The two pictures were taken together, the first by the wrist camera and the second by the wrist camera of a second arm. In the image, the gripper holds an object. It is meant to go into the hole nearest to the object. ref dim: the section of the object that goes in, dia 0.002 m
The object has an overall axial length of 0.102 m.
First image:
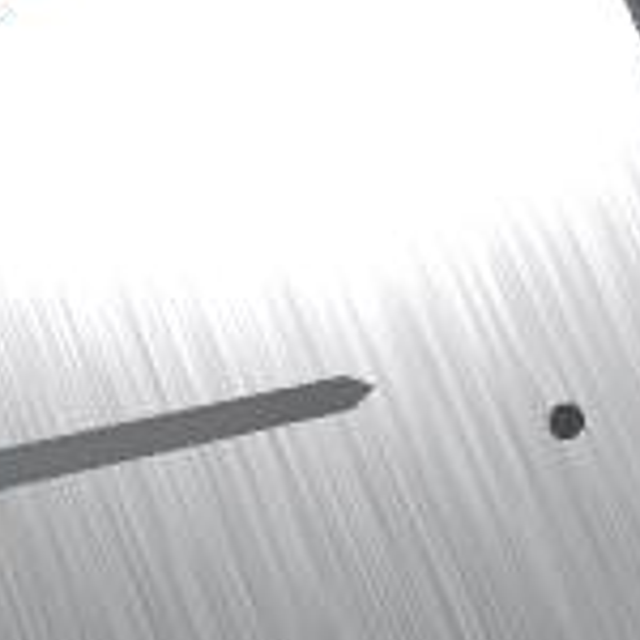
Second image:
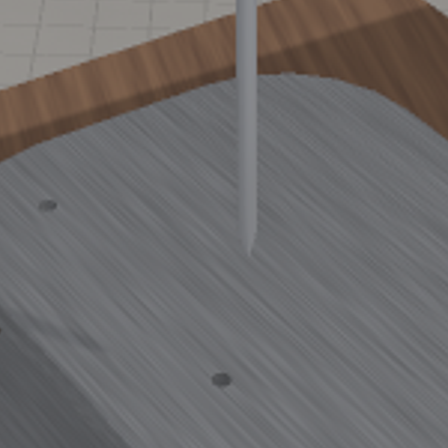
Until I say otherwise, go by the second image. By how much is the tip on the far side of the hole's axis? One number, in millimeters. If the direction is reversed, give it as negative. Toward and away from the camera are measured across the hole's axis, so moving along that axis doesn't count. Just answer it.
-0.7

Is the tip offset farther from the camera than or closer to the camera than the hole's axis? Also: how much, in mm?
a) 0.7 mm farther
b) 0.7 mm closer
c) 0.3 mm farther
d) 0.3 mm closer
b

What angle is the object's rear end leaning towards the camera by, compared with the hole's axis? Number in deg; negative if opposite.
-9.8

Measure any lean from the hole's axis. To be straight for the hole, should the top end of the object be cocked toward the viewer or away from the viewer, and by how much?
Toward the viewer, 9.8°

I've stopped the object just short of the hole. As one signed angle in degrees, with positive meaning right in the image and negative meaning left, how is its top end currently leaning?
-2.2°

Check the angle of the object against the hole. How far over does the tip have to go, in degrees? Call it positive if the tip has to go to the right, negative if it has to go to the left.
-2.2°
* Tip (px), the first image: (372, 387)
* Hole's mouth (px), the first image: (566, 421)
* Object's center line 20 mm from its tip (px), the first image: (172, 431)
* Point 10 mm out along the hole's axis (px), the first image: (481, 412)
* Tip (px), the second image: (247, 255)
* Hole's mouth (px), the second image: (221, 379)
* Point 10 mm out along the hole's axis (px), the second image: (223, 310)
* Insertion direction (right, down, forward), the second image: [-0.05, 0.77, 0.63]
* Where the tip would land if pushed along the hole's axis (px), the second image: (242, 384)
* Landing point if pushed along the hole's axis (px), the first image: (533, 404)
